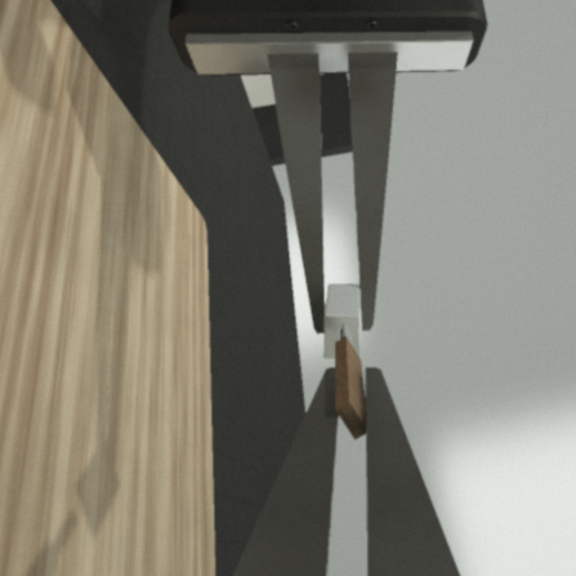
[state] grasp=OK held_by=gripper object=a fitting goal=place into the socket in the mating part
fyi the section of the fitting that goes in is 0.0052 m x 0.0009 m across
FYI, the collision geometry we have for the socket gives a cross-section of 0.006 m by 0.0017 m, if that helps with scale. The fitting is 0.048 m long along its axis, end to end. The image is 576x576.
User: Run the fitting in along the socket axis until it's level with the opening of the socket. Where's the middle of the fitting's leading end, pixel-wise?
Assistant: (347, 323)

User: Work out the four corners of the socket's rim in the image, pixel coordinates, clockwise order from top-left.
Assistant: (339, 329), (344, 329), (344, 345), (339, 345)

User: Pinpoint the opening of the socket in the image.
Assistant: (342, 337)

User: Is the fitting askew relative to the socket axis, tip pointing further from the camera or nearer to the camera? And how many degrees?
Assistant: Further, 4 degrees

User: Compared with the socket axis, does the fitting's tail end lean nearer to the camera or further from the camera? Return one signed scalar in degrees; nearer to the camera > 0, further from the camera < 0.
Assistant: +4

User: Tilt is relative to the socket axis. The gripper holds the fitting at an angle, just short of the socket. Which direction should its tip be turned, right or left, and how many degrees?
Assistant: Right, 2 degrees

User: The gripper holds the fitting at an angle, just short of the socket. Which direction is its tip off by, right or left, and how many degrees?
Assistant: Left, 2 degrees

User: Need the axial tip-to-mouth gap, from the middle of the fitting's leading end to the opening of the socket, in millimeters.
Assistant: 3.8 mm

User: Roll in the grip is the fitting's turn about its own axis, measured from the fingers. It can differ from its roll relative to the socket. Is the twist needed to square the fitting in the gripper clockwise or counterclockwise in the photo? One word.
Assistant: clockwise

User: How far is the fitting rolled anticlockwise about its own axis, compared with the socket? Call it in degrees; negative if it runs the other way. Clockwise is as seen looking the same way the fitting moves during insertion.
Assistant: +31

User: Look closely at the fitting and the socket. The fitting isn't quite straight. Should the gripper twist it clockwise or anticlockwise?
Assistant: clockwise

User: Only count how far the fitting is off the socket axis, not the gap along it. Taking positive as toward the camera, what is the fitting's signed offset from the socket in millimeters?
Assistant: +5.0 mm

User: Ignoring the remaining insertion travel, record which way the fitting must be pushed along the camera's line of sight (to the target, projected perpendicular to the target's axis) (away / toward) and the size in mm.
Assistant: Away, 5.0 mm
